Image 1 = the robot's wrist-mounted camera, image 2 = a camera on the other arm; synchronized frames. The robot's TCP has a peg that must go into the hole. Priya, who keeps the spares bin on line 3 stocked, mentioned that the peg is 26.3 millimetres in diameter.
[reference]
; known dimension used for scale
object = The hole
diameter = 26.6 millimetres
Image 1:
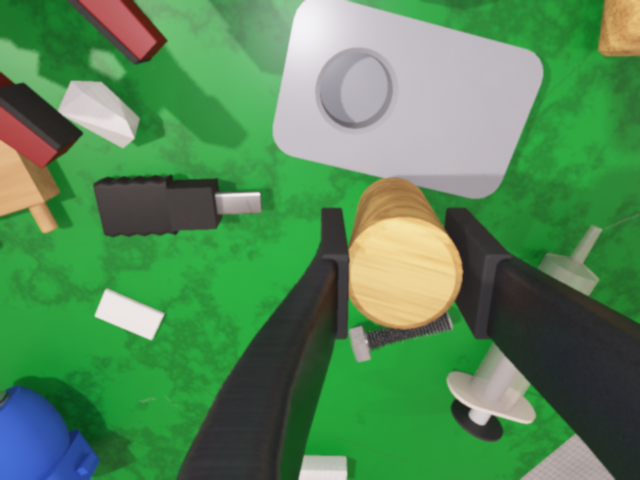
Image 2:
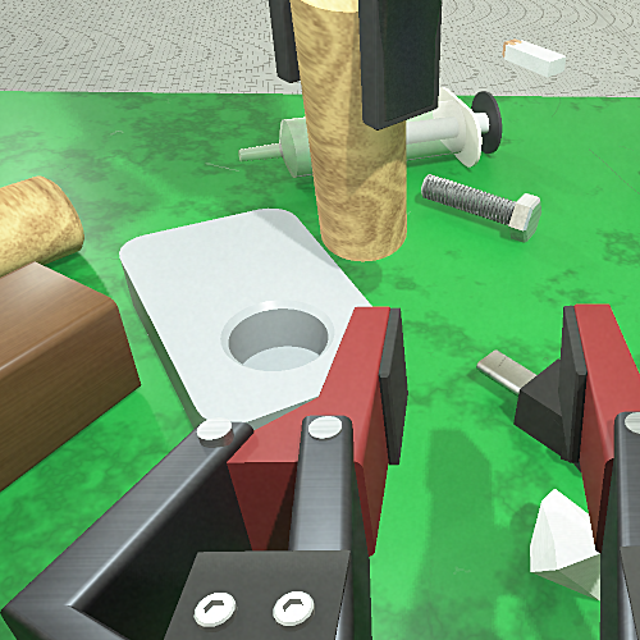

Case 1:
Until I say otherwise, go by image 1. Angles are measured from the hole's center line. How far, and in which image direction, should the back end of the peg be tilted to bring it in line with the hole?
7° to the right
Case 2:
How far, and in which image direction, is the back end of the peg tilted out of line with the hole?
7° to the left
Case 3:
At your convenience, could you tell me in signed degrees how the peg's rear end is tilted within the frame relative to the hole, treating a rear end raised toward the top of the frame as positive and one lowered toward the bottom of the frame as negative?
+9°
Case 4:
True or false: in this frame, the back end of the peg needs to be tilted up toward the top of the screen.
False
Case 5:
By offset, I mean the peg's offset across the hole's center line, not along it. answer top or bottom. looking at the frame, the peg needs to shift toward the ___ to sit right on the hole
top
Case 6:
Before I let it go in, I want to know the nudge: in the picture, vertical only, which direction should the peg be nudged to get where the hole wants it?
Up
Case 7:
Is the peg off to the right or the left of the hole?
It's off to the right.
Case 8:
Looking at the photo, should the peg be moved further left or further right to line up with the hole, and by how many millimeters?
Further left, 14.3 mm
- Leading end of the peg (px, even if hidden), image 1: [392, 211]
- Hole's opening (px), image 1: [356, 92]
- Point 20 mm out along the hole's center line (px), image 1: [361, 98]
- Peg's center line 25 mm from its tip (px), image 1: [394, 224]
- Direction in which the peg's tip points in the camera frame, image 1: [0.12, -0.25, 0.96]
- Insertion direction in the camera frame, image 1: [0.00, -0.39, 0.92]
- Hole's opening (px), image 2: [278, 333]
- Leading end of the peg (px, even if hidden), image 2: [364, 235]
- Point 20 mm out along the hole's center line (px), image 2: [271, 273]
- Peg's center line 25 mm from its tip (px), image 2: [360, 170]
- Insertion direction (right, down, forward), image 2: [-0.10, 0.75, 0.65]
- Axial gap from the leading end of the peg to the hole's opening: 7.3 mm
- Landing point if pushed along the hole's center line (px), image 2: [364, 254]
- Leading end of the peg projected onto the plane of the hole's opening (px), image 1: [389, 205]
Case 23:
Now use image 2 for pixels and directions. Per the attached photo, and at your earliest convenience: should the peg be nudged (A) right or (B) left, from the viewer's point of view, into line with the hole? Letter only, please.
B
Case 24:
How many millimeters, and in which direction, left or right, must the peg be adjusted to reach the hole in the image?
26.2 mm, left
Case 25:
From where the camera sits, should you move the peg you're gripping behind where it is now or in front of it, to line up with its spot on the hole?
In front
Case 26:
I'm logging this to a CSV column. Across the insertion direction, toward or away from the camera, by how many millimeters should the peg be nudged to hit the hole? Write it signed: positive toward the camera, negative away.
36.7
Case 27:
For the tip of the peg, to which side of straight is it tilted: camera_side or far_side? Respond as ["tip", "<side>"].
["tip", "far_side"]
